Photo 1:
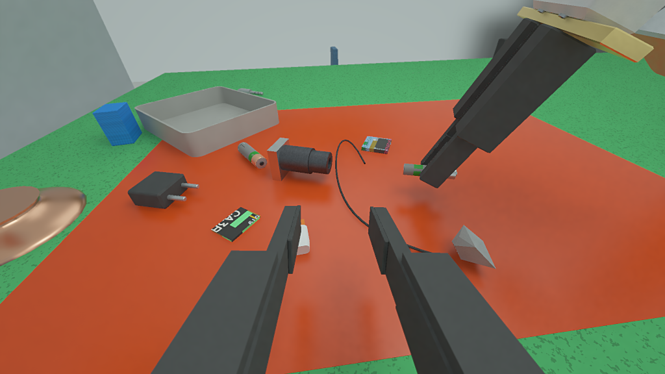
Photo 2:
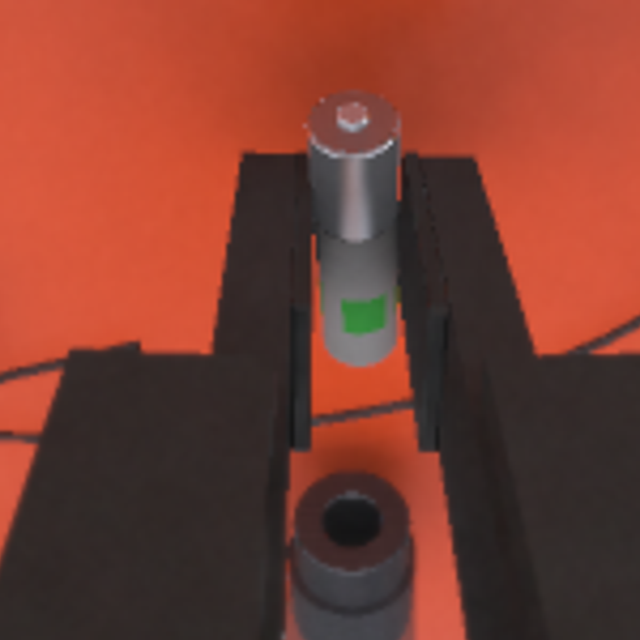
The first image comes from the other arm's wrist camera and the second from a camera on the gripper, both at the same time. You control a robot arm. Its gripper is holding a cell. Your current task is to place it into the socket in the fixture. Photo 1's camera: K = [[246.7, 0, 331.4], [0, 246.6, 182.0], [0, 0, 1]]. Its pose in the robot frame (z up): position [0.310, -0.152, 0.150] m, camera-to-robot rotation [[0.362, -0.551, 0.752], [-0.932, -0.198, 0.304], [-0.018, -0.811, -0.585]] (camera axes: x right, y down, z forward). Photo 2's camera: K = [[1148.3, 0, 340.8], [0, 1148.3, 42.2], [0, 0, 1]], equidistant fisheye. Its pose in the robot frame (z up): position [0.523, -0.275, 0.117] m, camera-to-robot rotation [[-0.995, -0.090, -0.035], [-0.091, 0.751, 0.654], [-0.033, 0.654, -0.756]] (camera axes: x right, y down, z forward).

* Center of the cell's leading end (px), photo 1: [403, 169]
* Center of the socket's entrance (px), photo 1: [329, 163]
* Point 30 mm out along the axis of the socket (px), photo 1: [359, 167]
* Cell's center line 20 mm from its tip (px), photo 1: [426, 171]
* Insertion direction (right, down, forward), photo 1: [-0.96, -0.14, 0.23]
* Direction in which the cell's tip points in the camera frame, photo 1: [-0.97, -0.10, 0.23]
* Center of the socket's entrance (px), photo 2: [351, 520]
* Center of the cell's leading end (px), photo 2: [360, 336]
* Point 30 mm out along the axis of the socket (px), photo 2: [351, 446]
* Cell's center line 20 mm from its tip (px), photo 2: [357, 251]
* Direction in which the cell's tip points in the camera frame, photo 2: [0.03, 0.73, 0.68]
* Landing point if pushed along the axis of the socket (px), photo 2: [358, 543]
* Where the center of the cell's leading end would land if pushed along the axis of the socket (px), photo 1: [329, 159]
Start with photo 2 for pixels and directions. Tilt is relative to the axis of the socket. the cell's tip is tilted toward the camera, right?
no
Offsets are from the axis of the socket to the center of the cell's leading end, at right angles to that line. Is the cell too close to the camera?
Yes.
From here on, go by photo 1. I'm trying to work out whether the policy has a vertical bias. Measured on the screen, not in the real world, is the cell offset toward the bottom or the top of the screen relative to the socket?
Top
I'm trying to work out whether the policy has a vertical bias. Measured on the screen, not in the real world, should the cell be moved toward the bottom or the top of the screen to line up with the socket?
Bottom
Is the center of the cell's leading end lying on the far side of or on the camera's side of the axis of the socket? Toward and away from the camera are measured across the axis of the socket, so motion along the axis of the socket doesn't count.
Camera's side
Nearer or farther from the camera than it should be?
nearer
